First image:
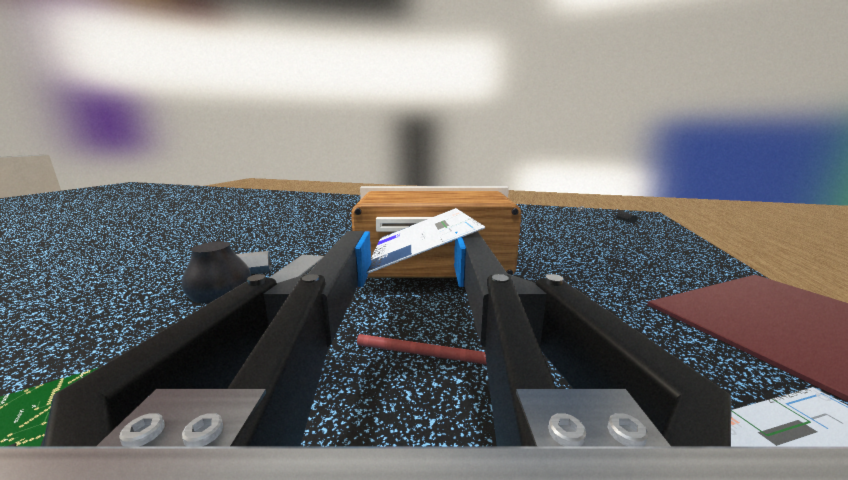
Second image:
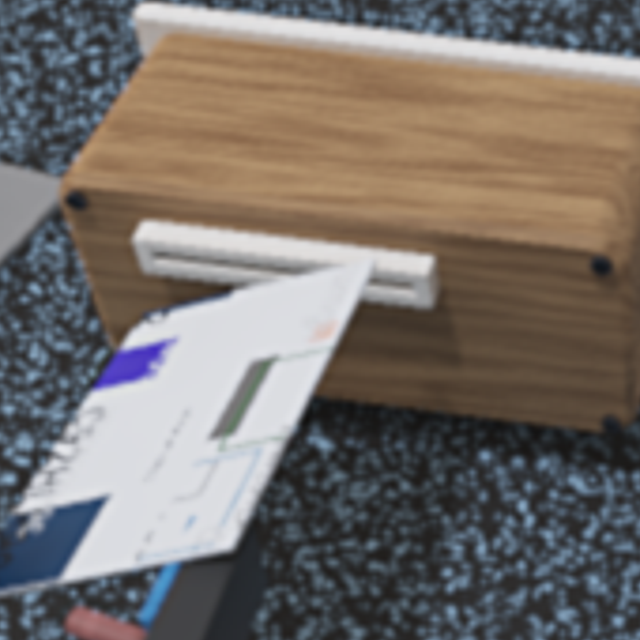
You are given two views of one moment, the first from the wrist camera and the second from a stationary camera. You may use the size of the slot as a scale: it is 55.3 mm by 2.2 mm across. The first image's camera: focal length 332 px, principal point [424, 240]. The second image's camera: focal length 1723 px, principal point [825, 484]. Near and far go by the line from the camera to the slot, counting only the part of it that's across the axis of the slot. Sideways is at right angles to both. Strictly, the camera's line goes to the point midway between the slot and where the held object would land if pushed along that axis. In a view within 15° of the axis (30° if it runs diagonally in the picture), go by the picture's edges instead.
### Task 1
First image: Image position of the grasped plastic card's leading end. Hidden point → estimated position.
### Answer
[418, 223]
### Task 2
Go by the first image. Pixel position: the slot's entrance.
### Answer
[420, 225]
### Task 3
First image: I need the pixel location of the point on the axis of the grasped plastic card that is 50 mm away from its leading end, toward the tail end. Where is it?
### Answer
[421, 236]
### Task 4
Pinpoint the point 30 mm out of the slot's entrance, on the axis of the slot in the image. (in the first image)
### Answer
[420, 238]
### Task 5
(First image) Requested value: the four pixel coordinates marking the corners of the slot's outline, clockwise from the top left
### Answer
[381, 223], [459, 223], [459, 226], [381, 226]
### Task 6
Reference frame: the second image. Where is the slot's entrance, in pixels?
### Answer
[283, 273]
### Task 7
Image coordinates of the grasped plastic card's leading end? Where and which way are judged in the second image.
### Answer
[259, 287]
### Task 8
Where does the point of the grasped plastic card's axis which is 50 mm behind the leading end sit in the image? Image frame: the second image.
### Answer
[169, 441]
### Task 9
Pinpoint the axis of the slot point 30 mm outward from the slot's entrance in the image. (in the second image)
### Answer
[231, 372]
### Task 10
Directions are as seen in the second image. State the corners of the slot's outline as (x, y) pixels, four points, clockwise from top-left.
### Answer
[154, 253], [411, 285], [412, 293], [156, 261]
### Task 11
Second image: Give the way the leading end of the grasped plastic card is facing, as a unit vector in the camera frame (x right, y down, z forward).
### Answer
[0.08, -0.64, 0.76]
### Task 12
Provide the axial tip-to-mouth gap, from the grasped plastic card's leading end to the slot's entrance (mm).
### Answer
8.9 mm
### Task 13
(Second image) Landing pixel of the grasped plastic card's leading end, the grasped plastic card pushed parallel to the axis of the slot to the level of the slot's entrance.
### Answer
[274, 259]
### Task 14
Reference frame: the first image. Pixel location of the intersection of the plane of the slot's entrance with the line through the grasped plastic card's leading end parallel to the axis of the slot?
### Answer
[418, 220]
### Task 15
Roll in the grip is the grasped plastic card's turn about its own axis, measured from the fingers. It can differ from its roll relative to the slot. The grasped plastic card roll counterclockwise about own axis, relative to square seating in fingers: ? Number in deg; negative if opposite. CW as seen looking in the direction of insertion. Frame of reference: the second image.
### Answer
21.1
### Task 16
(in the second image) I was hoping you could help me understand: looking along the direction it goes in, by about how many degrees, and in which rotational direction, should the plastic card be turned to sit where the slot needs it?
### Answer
20.9° clockwise
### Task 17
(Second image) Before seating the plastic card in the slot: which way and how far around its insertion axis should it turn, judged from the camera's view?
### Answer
clockwise 20.9°
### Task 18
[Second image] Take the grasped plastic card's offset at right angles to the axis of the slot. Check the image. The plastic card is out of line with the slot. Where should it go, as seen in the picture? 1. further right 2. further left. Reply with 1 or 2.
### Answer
1
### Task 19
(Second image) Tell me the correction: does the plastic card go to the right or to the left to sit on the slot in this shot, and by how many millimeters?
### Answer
To the right, 2.8 millimeters
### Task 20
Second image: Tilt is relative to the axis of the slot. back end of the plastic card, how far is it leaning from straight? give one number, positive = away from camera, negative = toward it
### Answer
-7.9°
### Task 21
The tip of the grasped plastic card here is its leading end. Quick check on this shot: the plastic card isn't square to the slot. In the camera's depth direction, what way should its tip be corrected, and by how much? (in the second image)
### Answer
Toward the camera, 7.9°
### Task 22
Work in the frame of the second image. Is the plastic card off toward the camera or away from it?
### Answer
toward
